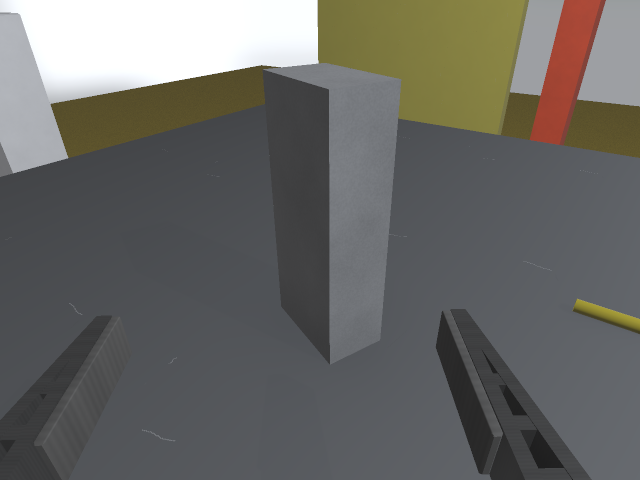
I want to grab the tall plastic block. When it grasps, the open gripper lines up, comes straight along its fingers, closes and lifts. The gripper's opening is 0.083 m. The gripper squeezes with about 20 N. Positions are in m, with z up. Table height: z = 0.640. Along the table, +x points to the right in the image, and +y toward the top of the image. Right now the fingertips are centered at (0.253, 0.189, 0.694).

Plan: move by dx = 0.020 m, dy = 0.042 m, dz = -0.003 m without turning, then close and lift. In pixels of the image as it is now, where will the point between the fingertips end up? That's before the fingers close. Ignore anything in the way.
(348, 254)

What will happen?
It slips out as the fingers close.
